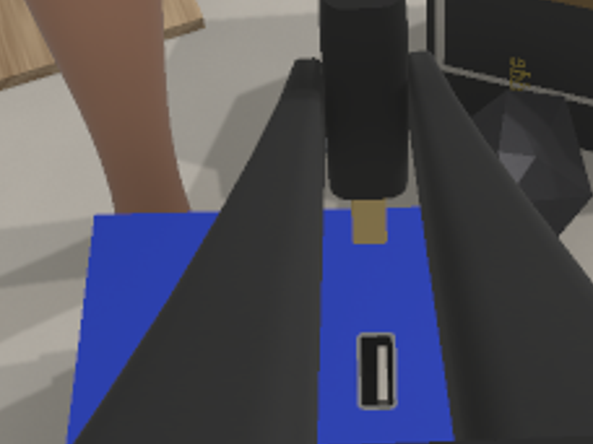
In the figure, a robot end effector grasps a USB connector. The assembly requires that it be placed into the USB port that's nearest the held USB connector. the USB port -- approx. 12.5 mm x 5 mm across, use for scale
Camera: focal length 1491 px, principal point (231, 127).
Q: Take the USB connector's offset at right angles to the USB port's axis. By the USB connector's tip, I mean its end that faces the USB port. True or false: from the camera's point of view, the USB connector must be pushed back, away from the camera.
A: False
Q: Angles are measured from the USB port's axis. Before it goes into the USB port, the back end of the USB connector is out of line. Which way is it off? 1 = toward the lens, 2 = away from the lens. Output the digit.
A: 2
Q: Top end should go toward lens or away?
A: toward
